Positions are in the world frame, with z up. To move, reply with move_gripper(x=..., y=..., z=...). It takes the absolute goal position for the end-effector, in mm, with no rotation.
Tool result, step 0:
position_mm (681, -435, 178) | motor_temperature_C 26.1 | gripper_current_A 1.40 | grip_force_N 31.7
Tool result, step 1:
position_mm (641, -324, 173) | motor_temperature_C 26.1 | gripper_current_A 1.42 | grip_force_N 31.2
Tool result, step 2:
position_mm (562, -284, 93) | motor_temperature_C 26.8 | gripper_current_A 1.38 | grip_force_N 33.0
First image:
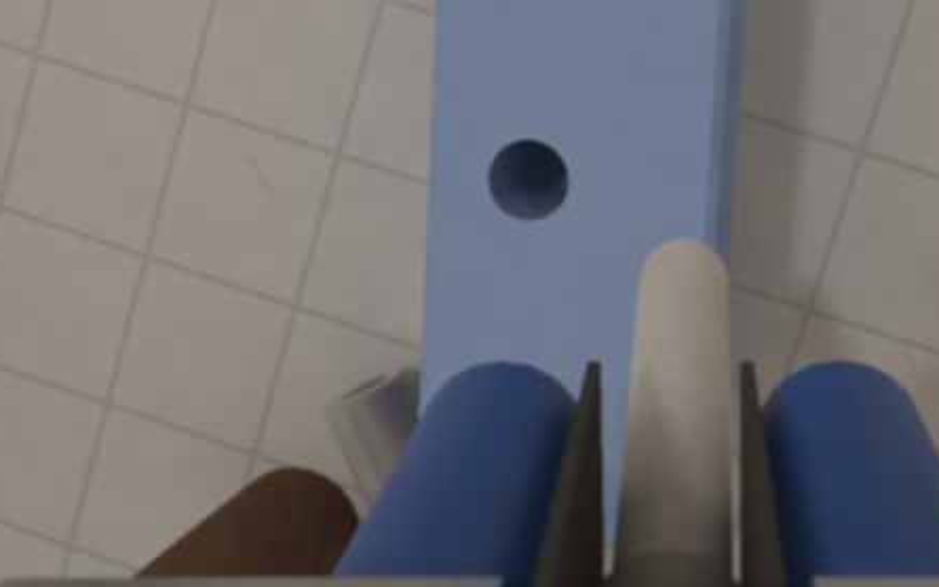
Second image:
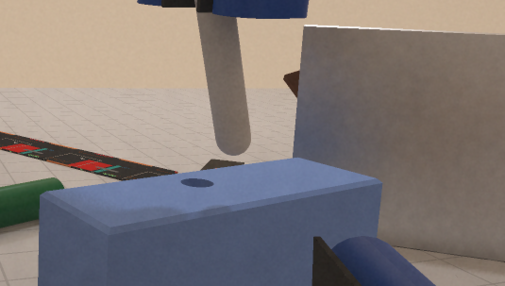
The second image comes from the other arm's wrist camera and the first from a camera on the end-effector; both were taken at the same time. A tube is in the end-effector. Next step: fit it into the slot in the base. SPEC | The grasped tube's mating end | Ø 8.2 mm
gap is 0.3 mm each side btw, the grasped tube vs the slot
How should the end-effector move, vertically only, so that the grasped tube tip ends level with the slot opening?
move_gripper(x=562, y=-284, z=81)
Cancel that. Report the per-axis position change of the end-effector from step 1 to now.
(-79, 40, -80)
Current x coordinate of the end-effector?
562
